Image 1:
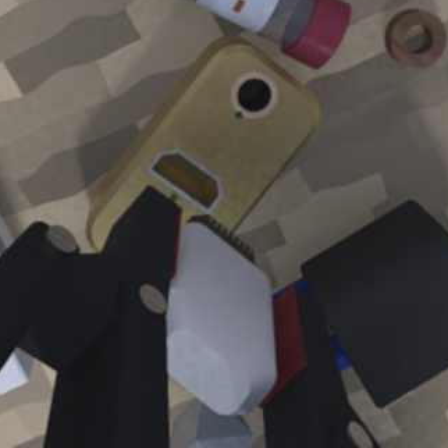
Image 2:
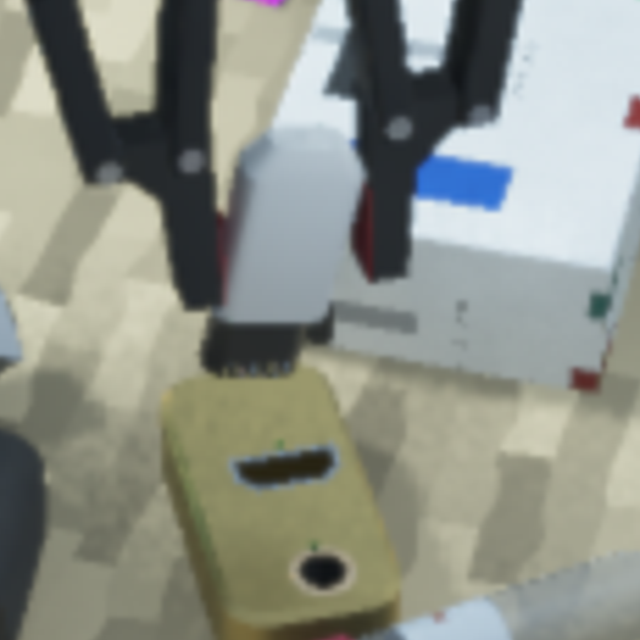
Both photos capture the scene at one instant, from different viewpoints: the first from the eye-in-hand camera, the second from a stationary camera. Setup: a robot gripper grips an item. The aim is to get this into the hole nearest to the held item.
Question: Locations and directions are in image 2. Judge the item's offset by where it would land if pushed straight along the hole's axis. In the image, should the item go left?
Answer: No
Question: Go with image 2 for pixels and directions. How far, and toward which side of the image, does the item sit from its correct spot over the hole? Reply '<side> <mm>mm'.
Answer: left 7.7mm
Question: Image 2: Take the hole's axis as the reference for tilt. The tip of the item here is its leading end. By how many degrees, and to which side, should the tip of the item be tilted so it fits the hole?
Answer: 11° to the right
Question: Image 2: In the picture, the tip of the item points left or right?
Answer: left
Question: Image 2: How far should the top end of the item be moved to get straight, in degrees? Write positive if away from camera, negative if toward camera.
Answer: -4°
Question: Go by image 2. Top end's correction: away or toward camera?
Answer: toward
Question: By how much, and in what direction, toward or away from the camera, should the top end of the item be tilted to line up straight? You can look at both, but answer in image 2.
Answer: 4° toward the camera
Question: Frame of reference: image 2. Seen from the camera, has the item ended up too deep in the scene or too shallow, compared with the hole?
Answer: Too shallow
